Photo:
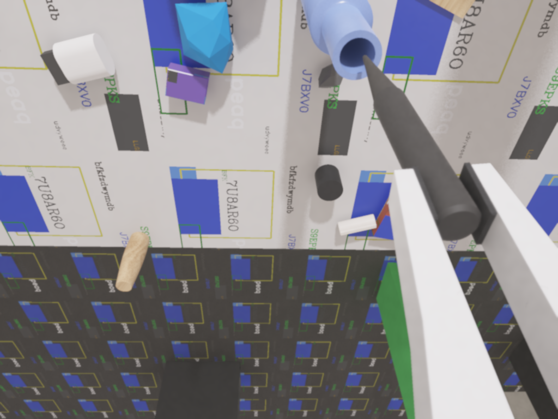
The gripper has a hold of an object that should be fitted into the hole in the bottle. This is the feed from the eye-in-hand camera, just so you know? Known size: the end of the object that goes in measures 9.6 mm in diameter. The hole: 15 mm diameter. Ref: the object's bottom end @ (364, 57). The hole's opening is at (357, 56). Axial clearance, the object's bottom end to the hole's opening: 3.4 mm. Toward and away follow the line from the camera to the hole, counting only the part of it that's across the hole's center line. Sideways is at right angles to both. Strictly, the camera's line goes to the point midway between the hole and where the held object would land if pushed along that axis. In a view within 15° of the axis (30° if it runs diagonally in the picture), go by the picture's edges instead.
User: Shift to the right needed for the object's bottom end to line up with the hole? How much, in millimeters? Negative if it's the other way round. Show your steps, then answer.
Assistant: Tip at (364, 57), hole at (357, 56)
Gap along the axis ≈ 3.4 mm
Pushed straight in, it lands at (363, 54)
Its miss has a component of 6.1 px to the right
Scale that way ≈ 2.55 px/mm
Offset = 6.1 / 2.55 = 2.4 mm
So: -2.4
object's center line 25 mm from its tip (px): (378, 81)
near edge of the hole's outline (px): (349, 40)
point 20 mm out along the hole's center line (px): (366, 74)
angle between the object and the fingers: 7°
